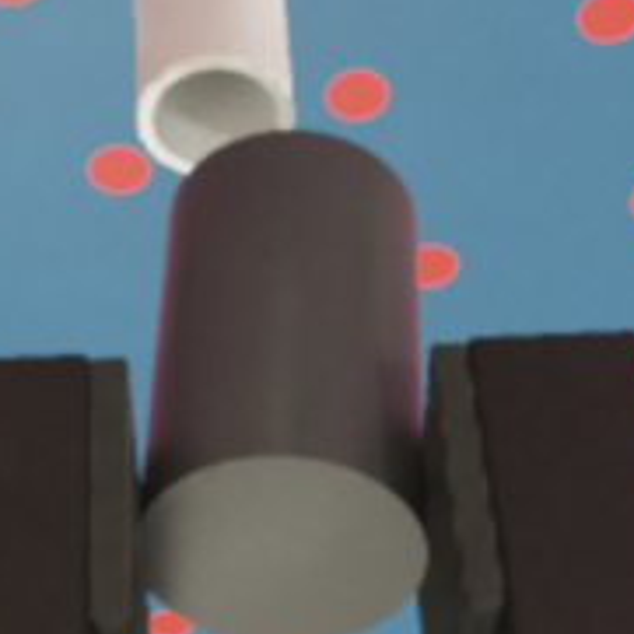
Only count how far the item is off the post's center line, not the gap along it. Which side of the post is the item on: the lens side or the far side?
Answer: the far side

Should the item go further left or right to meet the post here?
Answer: left

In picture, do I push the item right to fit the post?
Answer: No

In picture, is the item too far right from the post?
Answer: Yes

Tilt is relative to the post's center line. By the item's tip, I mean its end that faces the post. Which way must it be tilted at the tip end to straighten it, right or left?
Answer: left

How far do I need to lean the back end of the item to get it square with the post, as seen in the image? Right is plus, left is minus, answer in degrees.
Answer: 5°

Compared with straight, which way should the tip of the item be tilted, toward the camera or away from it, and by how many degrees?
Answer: Toward the camera, 4°
